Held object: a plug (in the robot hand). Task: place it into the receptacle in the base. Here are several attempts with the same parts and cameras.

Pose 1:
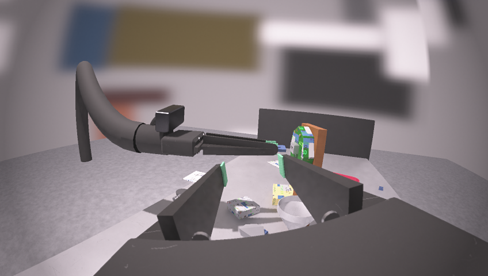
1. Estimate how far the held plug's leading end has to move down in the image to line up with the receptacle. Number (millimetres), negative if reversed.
-2.0
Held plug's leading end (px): (285, 148)
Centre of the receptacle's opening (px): (291, 147)

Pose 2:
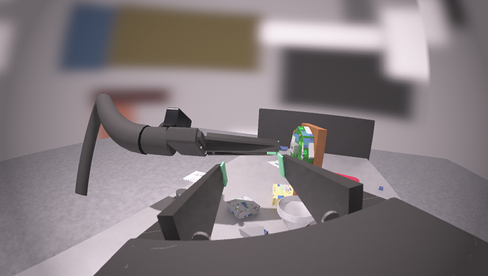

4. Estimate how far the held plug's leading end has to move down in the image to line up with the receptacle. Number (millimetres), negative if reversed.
-2.3
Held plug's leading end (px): (287, 149)
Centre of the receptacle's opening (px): (291, 147)

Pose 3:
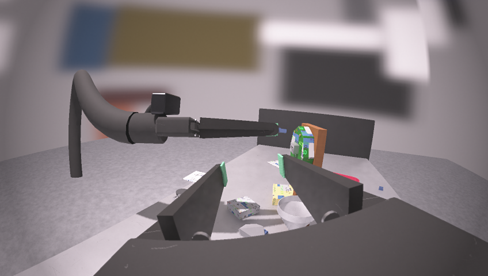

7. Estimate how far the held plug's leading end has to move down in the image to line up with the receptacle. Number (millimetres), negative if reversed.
25.5
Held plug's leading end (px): (286, 131)
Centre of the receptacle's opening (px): (291, 147)

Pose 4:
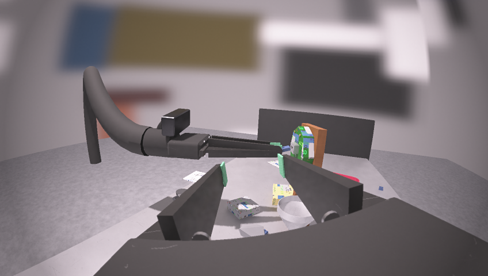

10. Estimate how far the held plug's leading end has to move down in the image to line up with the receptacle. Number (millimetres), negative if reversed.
0.0
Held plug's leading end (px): (289, 147)
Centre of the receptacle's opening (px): (291, 147)

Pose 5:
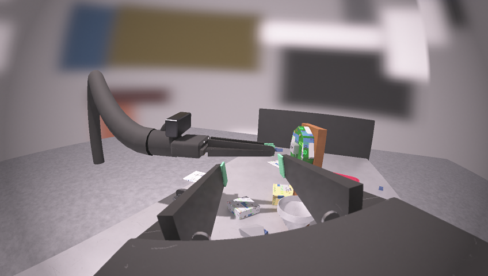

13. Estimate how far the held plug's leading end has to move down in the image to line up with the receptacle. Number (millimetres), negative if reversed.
-4.9
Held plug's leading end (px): (282, 150)
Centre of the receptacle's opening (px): (291, 147)

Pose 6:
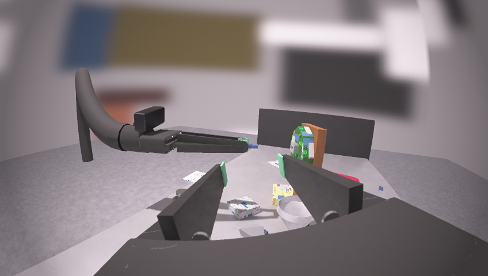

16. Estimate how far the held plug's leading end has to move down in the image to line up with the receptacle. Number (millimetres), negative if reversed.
0.0
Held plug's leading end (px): (257, 146)
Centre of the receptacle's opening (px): (291, 147)

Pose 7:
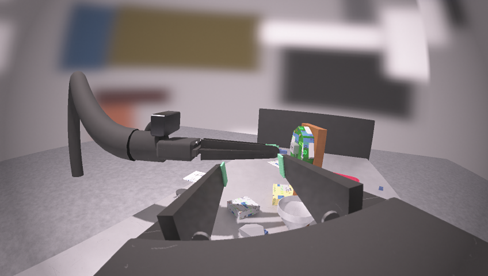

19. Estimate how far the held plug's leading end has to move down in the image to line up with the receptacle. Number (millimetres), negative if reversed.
-7.0
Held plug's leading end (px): (286, 152)
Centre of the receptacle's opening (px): (291, 147)

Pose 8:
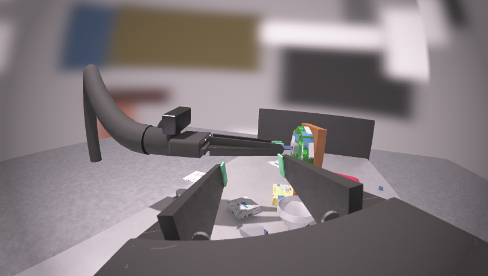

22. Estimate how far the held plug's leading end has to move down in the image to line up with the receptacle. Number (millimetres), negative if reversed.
0.0
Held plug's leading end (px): (291, 147)
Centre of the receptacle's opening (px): (291, 147)
